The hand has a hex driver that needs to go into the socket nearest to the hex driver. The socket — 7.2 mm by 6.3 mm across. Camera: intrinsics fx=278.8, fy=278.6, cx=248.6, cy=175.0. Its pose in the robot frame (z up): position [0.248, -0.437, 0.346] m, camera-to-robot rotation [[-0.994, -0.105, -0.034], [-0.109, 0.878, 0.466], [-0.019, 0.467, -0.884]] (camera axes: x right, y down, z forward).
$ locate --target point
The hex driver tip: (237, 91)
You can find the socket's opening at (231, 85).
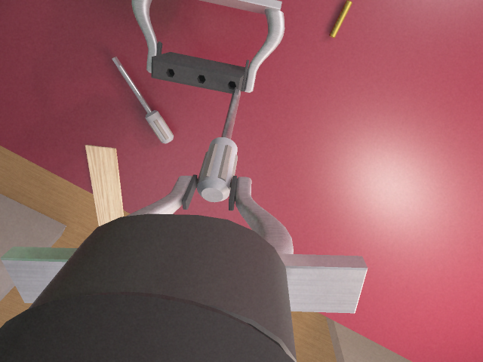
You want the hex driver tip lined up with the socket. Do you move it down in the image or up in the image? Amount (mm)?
up, 5 mm
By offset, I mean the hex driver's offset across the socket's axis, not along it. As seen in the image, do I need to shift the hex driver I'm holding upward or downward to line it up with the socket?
upward
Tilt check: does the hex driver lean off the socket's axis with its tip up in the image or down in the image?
up
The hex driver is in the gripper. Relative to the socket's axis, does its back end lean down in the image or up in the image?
down
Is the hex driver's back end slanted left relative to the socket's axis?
yes
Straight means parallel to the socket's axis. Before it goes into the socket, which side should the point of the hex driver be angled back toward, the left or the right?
It should be angled back toward the left.
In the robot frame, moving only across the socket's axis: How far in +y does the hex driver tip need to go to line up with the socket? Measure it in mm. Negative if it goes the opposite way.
-4
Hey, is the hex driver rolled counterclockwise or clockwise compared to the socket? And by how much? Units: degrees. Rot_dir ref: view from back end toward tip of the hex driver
Hard to tell from this view: somewhere between 7° clockwise and 22° counterclockwise. A closer look or another angle would help.
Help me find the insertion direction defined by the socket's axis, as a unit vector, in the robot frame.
[-0.01, 0.00, -1.00]
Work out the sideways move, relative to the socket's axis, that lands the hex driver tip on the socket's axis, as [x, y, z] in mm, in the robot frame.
[4.6, -4.4, 0.0]
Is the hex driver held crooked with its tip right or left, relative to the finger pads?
right
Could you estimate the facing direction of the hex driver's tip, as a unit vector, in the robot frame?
[-0.04, -0.30, -0.95]
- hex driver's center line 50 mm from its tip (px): (228, 127)
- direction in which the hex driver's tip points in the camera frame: [0.09, -0.70, 0.71]
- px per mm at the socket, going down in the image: 1.3
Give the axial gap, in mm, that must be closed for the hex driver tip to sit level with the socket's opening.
Unclear from nearly end-on: about 0 to 22 mm. A side view would help.
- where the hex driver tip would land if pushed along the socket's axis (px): (237, 91)
